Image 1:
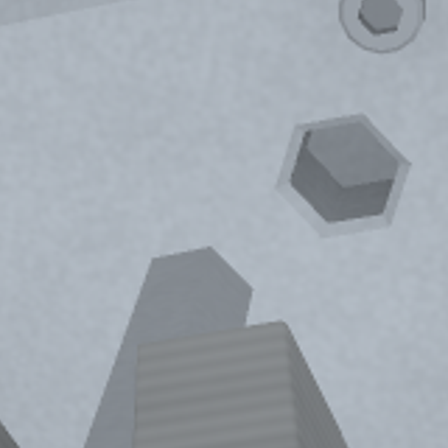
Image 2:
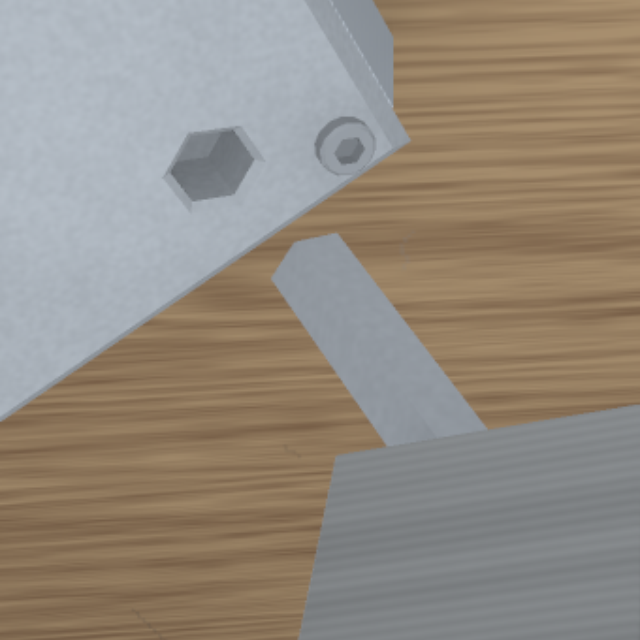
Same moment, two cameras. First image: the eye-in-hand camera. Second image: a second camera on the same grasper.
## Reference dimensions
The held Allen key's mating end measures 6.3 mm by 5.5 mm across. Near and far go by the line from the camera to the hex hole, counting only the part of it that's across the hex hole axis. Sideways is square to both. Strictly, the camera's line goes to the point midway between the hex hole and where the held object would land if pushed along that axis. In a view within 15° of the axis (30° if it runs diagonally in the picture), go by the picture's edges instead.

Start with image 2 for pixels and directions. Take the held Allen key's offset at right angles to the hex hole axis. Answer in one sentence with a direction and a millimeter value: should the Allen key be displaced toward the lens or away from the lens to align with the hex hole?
It should be displaced 4 mm away from the lens.
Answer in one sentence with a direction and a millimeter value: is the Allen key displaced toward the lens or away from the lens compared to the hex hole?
It is displaced 4 mm toward the lens.
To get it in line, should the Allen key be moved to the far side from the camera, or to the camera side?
To the far side from the camera, 4 mm.
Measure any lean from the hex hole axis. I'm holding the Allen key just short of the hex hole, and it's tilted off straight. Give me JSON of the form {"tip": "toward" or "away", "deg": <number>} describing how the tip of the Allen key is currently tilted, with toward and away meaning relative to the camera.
{"tip": "toward", "deg": 6.3}
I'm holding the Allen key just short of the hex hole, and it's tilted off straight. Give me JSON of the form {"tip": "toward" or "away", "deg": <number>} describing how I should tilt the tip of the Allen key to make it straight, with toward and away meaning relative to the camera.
{"tip": "away", "deg": 6.3}
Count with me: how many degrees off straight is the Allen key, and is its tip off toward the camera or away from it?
6.3 degrees, toward the camera.
